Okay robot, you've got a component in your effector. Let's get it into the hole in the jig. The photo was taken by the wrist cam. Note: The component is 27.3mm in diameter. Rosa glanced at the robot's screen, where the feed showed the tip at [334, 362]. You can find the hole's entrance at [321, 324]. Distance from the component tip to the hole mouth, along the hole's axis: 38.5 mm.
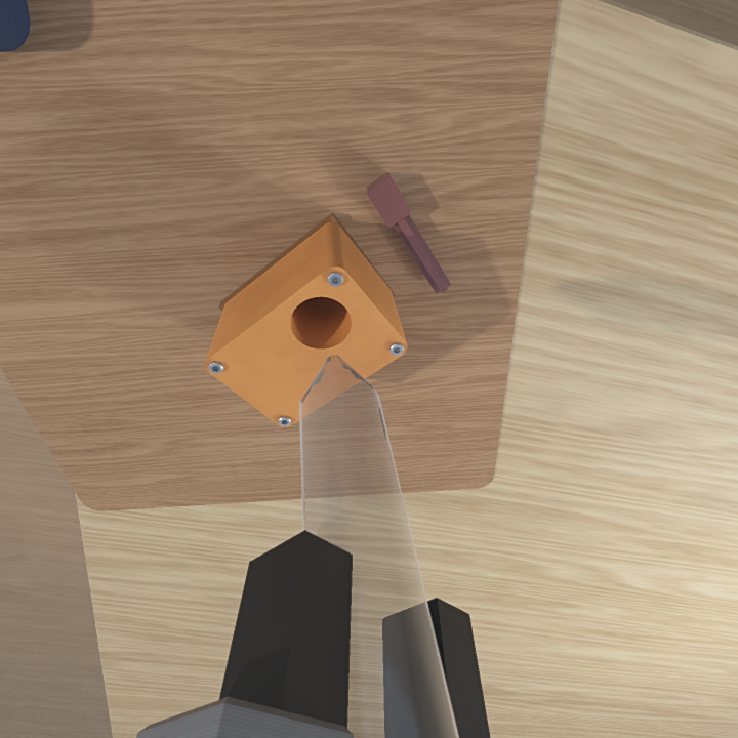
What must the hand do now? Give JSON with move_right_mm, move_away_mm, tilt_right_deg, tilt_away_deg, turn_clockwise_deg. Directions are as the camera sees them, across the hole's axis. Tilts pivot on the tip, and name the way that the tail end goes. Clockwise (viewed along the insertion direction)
{"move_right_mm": -4.9, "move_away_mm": 6.5, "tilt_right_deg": -3, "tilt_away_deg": -2, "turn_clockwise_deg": 0}
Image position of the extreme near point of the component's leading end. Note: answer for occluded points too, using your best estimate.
[334, 355]
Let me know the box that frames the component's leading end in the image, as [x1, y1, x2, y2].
[325, 355, 343, 369]
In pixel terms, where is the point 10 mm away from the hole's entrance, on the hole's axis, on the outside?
[321, 336]
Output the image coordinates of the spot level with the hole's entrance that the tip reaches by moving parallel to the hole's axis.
[331, 311]
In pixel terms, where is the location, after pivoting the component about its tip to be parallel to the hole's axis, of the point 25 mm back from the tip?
[336, 406]
